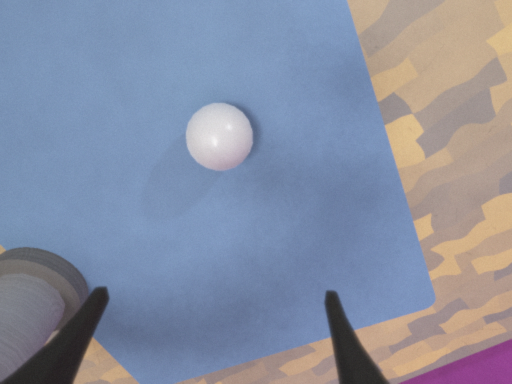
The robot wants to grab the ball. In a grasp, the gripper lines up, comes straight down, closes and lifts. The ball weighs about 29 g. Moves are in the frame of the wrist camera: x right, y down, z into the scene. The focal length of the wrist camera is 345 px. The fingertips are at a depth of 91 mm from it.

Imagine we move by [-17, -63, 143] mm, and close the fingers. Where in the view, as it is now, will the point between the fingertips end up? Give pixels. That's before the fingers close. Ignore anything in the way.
[215, 137]

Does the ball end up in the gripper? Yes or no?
Yes
